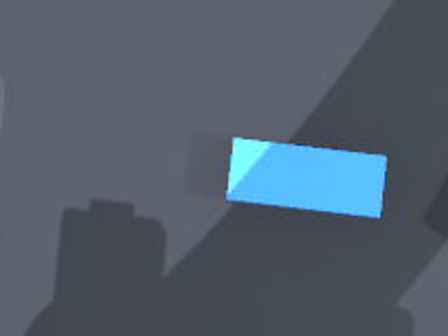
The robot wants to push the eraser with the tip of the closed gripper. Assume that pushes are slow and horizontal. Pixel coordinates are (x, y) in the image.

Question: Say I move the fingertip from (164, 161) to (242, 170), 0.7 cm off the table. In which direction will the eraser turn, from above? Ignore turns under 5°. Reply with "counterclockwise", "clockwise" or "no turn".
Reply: no turn

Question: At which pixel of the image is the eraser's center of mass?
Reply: (306, 178)

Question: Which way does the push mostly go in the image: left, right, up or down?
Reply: right
